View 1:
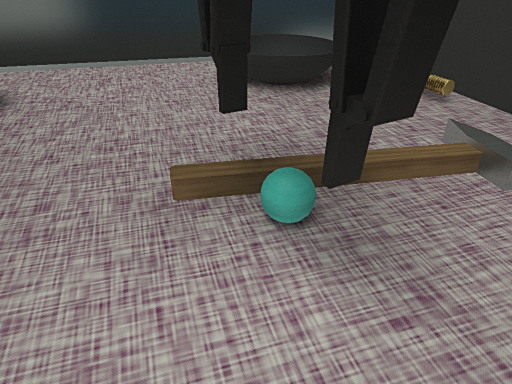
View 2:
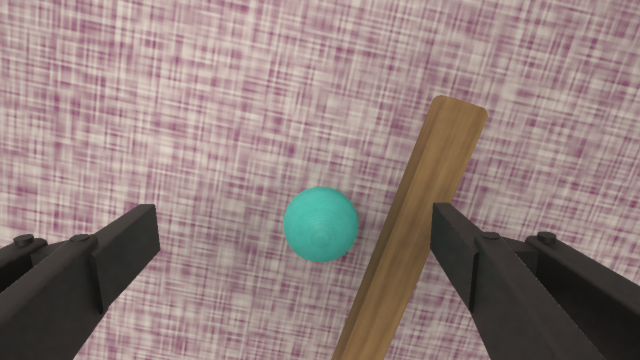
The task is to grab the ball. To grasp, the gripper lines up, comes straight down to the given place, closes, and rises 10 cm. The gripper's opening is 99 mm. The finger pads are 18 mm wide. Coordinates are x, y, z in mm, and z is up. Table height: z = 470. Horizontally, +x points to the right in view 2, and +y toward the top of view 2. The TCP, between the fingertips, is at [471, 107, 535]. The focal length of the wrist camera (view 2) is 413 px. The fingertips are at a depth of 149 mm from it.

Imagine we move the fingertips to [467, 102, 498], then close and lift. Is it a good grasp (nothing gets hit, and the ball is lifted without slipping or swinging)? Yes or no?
No

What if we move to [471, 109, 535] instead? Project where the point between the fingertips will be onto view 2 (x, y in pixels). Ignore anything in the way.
[294, 221]

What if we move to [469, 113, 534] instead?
[290, 209]

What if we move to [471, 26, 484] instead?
[302, 332]

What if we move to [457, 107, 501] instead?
[267, 198]

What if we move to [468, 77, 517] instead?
[290, 277]

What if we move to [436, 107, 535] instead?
[198, 226]

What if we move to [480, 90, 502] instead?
[321, 234]

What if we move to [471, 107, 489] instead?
[300, 190]
